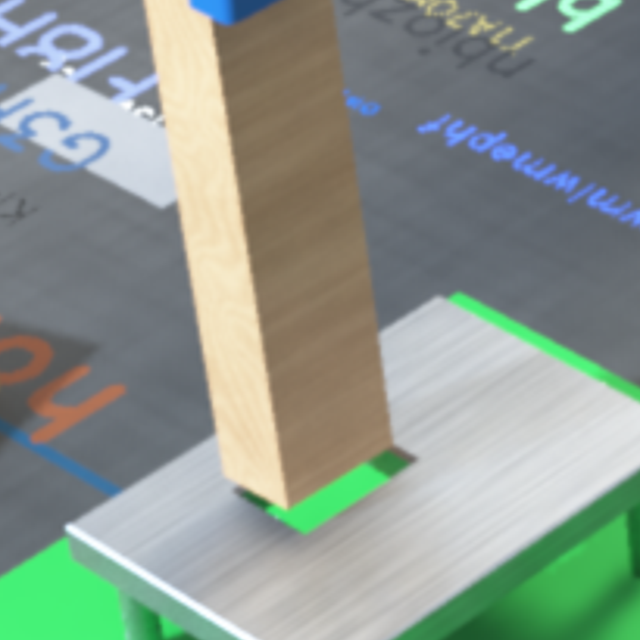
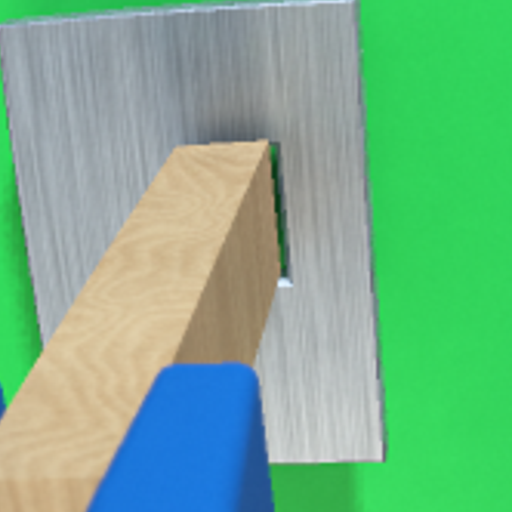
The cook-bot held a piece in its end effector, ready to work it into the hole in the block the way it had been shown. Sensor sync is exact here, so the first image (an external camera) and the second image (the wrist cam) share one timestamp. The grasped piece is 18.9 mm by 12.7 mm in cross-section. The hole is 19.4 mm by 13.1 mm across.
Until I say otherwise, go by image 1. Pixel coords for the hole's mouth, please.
(325,474)

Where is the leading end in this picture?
(309,460)

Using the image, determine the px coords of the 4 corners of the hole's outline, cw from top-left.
(238,490), (345,422), (411,459), (304,529)

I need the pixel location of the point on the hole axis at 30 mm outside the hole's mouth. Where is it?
(299,295)

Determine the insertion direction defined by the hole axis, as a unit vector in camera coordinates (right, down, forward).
[0.02, 0.80, 0.60]

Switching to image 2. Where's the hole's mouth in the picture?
(234,217)

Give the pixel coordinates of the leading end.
(228,210)

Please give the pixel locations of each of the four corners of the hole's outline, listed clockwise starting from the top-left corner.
(181,152), (274,147), (286,281), (196,284)

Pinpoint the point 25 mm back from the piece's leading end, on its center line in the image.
(198,277)

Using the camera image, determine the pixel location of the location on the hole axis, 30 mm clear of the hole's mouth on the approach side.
(187,293)

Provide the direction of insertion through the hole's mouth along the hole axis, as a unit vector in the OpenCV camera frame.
[0.00, -0.42, 0.91]

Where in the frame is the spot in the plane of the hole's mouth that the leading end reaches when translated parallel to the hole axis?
(233,202)

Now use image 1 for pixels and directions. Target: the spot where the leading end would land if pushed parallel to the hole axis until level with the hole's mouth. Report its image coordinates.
(312,482)

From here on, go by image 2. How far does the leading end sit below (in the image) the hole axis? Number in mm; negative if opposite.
-2.2

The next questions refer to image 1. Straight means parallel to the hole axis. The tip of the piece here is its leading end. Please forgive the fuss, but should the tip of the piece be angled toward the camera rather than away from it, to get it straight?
No

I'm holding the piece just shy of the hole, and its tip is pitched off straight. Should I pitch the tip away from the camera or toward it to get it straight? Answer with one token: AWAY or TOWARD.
AWAY
